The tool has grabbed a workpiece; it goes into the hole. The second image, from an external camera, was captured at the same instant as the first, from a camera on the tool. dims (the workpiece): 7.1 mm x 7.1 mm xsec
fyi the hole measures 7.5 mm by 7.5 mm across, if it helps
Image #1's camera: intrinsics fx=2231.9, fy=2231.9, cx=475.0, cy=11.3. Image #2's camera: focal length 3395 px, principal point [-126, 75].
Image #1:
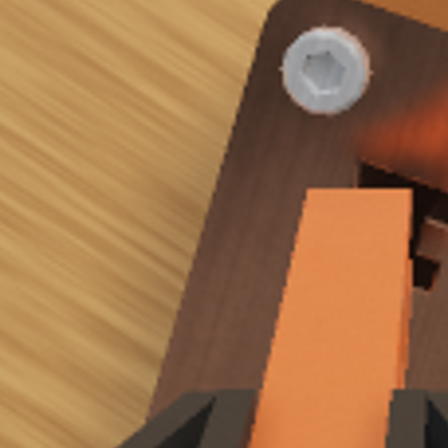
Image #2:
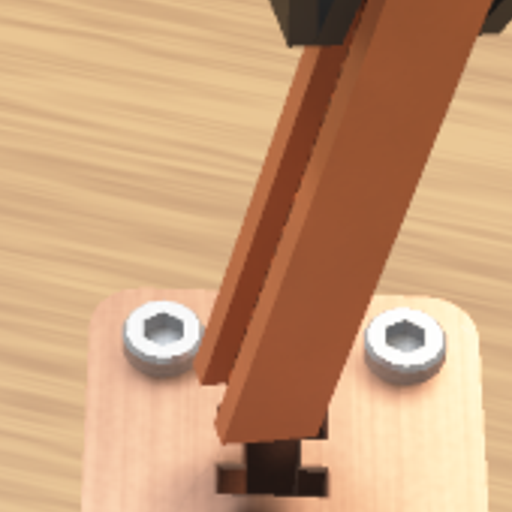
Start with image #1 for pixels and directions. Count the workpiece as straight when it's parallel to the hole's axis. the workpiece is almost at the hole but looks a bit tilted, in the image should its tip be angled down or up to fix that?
its tip should be angled down.
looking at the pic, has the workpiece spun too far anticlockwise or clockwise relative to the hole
anticlockwise
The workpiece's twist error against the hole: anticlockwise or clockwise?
The twist error is anticlockwise.
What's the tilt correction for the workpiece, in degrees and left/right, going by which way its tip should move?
11° right
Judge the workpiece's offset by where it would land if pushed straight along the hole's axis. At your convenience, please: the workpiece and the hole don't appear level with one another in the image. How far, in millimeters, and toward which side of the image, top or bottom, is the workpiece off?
Toward the top, 0.8 mm
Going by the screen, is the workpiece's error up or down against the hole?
The error is up on the screen.
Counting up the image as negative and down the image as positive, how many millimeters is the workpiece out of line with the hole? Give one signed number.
-0.8 mm
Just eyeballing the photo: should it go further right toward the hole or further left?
It should go further right.
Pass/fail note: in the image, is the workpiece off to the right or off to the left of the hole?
Off to the left
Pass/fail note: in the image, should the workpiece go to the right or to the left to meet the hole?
To the right
